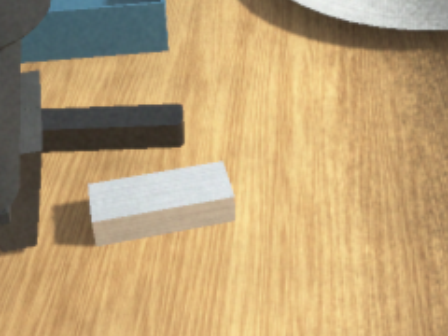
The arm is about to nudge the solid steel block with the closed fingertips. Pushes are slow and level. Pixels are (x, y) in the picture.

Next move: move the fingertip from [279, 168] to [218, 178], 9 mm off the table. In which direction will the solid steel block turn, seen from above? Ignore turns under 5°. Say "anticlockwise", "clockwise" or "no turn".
no turn
